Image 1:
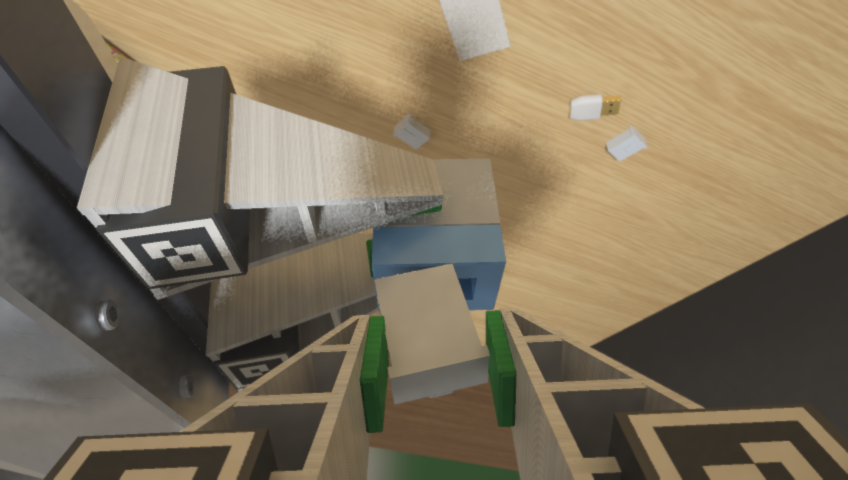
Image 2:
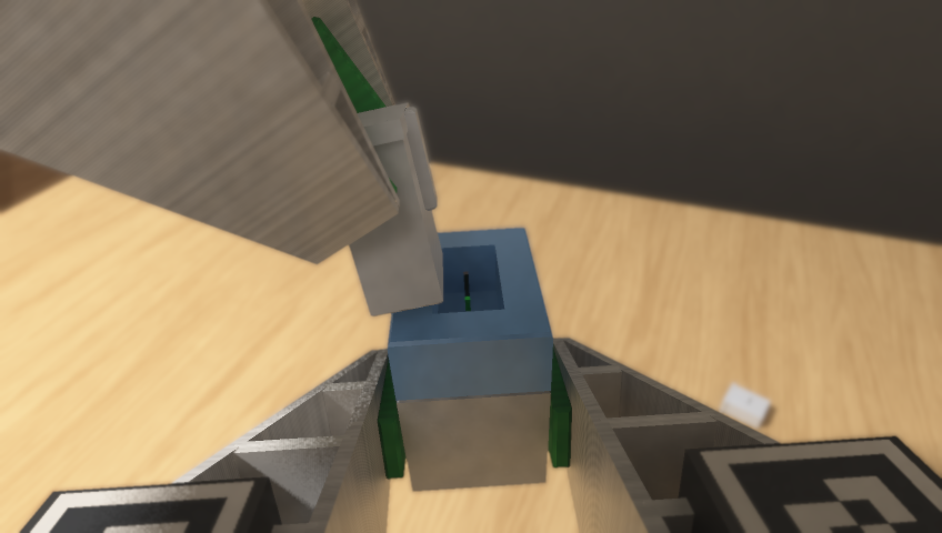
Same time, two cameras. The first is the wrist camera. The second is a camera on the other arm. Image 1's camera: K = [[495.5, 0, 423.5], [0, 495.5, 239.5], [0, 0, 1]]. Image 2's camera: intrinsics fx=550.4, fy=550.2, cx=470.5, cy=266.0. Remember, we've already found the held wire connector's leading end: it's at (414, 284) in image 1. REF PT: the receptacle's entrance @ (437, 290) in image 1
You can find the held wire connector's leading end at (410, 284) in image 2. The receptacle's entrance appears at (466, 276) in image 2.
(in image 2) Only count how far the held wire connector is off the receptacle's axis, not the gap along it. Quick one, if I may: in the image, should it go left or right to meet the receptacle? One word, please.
right
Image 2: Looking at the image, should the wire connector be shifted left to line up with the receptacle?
No
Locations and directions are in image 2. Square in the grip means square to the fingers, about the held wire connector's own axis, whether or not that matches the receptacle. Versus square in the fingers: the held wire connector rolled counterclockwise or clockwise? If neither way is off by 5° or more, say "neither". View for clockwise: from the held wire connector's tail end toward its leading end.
neither
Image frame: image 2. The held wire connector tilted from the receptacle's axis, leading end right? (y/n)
yes
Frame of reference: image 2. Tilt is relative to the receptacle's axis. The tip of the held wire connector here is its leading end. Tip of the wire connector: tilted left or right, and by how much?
Right by 8°
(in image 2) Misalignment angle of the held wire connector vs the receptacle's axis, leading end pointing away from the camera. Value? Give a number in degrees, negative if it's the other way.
-11
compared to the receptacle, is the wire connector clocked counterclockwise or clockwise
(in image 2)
counterclockwise
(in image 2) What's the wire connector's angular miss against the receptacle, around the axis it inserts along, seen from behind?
2 degrees counterclockwise
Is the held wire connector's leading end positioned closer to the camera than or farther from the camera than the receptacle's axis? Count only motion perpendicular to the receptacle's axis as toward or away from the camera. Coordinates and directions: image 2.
closer
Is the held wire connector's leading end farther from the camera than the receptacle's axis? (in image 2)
no
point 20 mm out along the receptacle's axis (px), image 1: (443, 384)
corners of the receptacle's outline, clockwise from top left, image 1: (399, 279), (477, 278), (473, 299), (401, 301)
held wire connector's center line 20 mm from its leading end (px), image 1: (439, 375)
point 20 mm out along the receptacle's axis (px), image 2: (457, 135)
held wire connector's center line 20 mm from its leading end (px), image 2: (368, 126)
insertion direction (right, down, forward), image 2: [0.05, 0.83, 0.55]
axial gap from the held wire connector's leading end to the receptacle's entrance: 2.6 mm
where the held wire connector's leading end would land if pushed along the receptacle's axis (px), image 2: (412, 301)
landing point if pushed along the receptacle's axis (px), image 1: (414, 273)
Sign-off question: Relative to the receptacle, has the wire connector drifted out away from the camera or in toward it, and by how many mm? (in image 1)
In toward the camera, 7.2 mm
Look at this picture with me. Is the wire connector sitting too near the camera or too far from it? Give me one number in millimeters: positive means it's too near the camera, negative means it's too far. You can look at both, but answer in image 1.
+7.2 mm
